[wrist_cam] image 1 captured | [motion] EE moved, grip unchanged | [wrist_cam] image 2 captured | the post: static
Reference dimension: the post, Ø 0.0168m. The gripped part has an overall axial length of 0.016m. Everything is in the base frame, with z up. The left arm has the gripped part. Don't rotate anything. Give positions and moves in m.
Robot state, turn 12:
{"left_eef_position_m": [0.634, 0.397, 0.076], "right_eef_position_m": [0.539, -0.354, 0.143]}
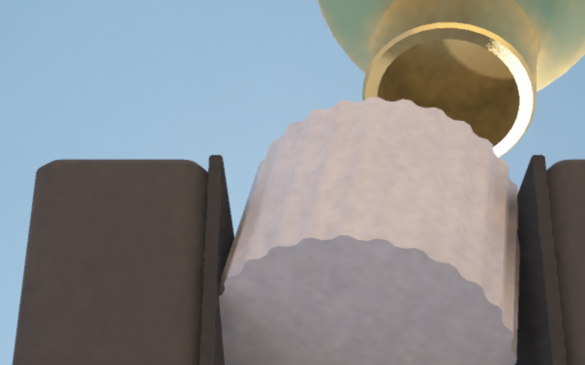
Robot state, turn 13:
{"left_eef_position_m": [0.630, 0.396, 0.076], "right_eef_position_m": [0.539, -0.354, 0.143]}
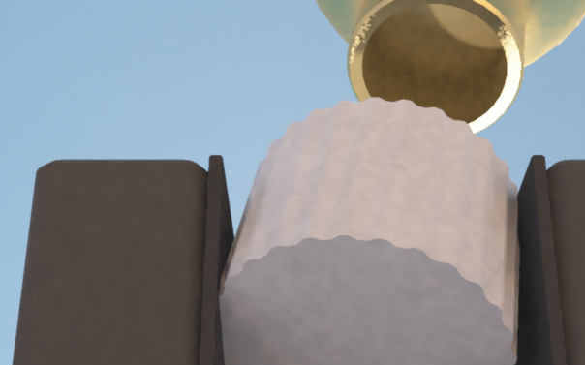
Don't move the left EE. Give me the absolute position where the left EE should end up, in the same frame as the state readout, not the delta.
[0.630, 0.396, 0.076]
